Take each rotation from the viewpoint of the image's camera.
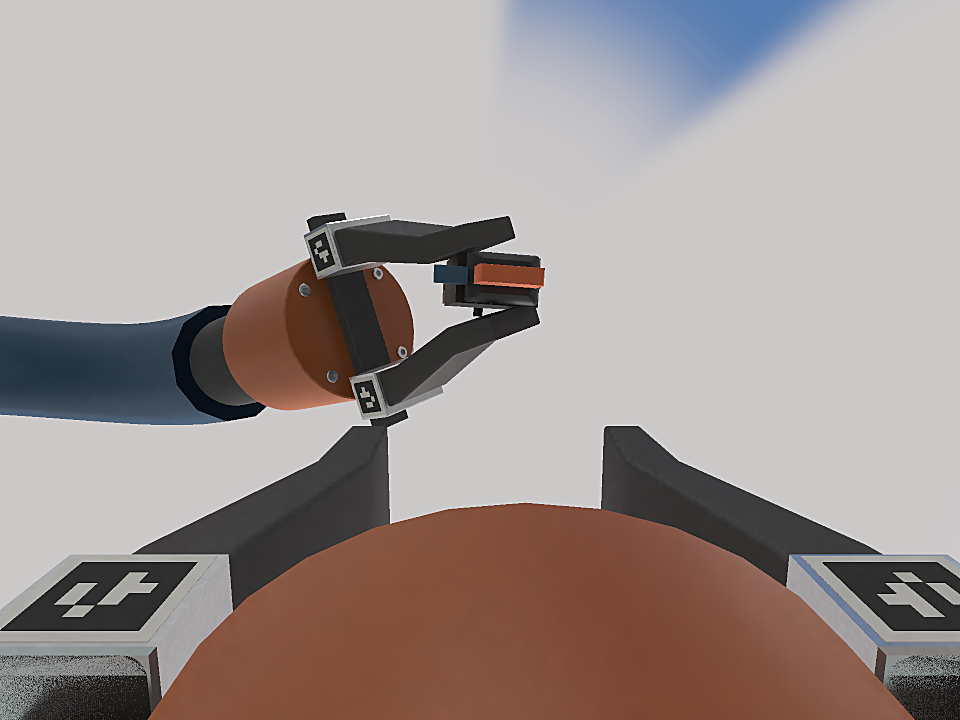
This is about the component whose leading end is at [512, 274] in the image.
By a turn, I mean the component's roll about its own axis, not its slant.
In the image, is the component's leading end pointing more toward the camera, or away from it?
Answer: toward

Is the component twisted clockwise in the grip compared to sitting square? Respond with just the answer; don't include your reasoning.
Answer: yes

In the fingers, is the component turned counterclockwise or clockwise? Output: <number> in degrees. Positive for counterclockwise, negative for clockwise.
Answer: -20
